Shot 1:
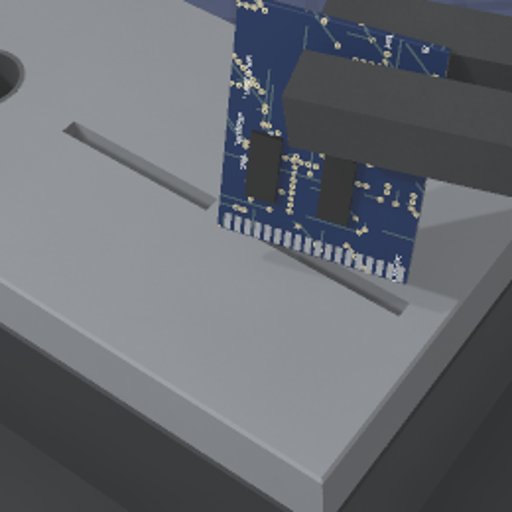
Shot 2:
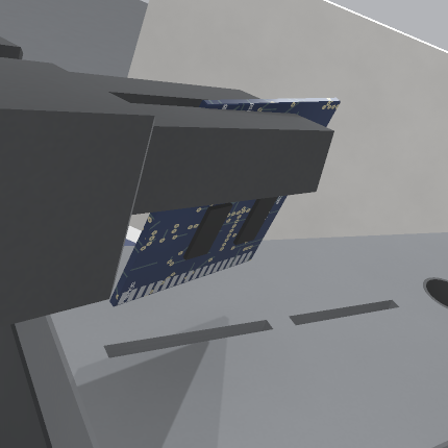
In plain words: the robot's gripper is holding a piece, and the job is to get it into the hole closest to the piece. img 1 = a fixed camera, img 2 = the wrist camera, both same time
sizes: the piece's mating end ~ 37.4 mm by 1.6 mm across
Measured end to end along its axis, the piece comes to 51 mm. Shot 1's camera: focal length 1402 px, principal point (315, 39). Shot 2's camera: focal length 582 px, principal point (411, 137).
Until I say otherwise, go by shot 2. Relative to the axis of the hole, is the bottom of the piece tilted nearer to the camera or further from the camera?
further
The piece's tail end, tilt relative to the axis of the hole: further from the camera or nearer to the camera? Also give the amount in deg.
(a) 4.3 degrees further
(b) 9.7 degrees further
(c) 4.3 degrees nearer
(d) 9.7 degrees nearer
d
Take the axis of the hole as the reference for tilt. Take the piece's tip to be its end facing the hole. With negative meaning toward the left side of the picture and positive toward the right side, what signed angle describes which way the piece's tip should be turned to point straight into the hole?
+6.8°
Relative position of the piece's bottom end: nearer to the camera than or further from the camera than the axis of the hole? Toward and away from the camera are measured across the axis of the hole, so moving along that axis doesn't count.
further
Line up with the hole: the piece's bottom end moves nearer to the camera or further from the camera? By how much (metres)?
nearer, 0.0038 m
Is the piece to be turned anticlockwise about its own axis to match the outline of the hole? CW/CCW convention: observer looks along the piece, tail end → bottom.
no
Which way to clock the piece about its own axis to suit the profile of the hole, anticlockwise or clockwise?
clockwise
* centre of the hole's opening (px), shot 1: (319, 263)
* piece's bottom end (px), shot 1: (311, 253)
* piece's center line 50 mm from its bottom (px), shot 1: (342, 24)
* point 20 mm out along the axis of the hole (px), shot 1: (318, 194)
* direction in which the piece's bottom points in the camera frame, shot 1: [-0.11, 0.85, 0.52]
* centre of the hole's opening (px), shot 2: (196, 336)
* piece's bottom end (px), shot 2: (188, 279)
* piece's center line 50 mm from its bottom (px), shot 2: (279, 103)
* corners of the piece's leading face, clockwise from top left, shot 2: (109, 301), (246, 256), (250, 260), (113, 307)
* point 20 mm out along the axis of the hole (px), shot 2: (222, 263)
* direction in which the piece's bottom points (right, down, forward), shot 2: [-0.50, 0.79, 0.36]
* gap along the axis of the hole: 0.0116 m
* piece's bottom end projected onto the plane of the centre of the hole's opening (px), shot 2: (173, 320)
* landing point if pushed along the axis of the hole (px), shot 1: (311, 292)
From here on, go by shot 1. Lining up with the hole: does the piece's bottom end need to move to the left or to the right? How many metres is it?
right, 0.0014 m
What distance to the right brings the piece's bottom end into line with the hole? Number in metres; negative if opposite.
0.0014
